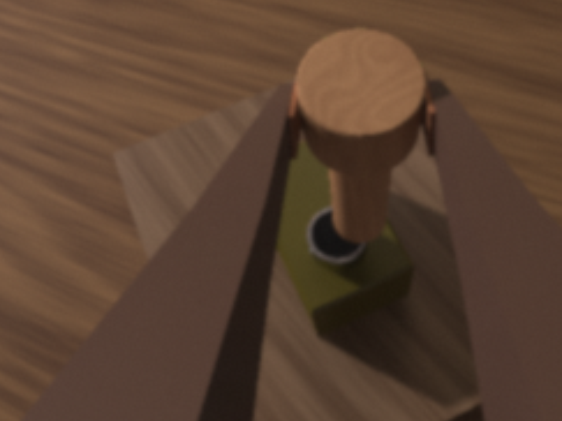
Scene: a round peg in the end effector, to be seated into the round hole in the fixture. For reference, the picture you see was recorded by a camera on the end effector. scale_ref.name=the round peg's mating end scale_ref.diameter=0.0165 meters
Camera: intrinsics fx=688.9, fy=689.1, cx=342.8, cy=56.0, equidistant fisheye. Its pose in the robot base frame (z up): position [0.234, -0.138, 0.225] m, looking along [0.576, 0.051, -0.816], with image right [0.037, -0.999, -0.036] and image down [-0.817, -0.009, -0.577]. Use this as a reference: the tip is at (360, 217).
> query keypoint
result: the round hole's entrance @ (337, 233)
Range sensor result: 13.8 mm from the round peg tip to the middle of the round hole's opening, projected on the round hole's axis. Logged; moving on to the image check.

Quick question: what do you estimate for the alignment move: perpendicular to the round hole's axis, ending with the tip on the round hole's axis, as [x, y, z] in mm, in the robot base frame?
[-0.1, 7.7, 0.0]

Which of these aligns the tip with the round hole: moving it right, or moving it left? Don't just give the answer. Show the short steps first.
Tip at (360, 217), round hole at (337, 233)
Gap along the axis ≈ 13.8 mm
Pushed straight in, it lands at (360, 233)
Its miss has a component of 23.3 px right
Scale that way ≈ 3.06 px/mm
Offset = 23.3 / 3.06 = 7.6 mm
So: left

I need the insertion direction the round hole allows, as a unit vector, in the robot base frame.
[0.00, 0.00, -1.00]

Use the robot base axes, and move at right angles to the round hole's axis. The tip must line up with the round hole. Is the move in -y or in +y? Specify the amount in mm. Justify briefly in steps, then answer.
Move right ≈ -7.6 mm, along [0.11, -0.99, 0.00]
Move away from the camera ≈ 0.7 mm, along [0.99, 0.11, 0.00]
y: -7.6 × -0.99 + 0.7 × 0.11 = 7.6 mm
So: +y, 7.6 mm
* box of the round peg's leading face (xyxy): [333, 193, 386, 242]
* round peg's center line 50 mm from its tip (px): (360, 142)
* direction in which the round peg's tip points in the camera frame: [0.02, 0.58, 0.82]
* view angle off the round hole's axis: 21°
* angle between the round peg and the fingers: 54°
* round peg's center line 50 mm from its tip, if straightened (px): (357, 142)
